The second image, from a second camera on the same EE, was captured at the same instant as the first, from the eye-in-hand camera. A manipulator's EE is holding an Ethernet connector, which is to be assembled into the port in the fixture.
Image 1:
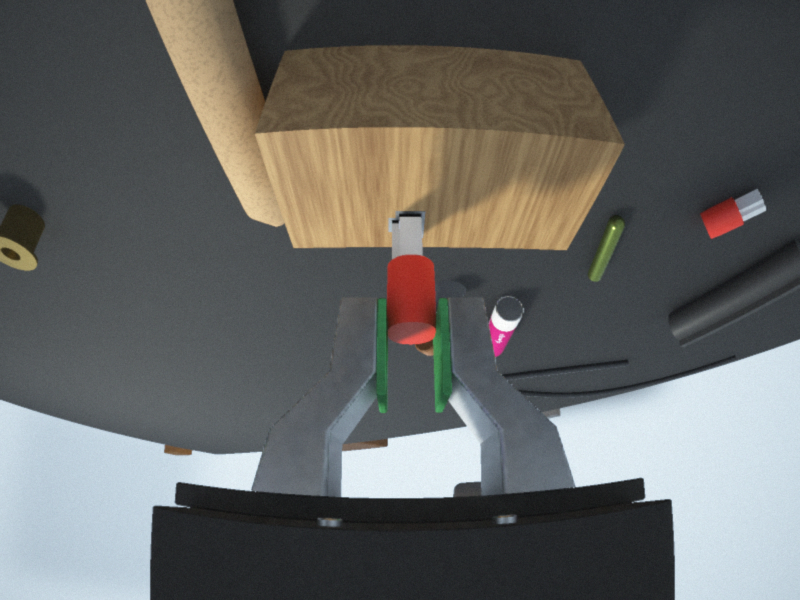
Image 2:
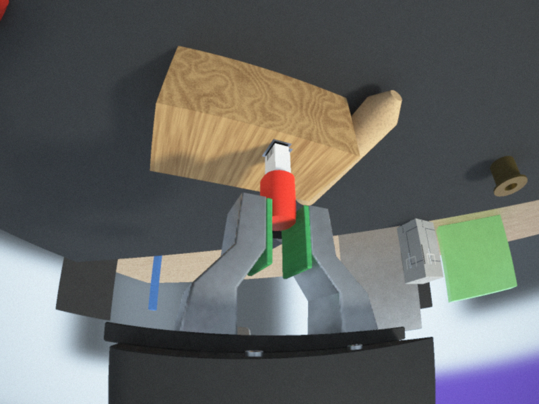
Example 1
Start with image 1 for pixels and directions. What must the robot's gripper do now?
It's lined up and straight, so guide it straight in.
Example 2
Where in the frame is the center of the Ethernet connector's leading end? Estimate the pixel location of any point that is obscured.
(409, 227)
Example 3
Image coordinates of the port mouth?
(409, 225)
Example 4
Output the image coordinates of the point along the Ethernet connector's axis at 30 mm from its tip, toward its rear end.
(411, 314)
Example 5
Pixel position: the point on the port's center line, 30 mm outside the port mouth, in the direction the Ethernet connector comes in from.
(411, 311)
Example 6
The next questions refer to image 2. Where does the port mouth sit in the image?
(276, 150)
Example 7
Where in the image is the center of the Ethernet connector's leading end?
(276, 152)
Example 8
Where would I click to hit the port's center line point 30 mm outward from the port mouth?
(277, 208)
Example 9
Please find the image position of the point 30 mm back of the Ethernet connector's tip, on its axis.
(277, 210)
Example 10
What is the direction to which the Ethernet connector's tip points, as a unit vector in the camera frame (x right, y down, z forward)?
[0.00, -0.90, 0.44]
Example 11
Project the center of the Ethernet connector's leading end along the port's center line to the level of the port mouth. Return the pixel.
(276, 150)
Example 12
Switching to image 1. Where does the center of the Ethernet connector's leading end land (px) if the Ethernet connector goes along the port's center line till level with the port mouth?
(409, 225)
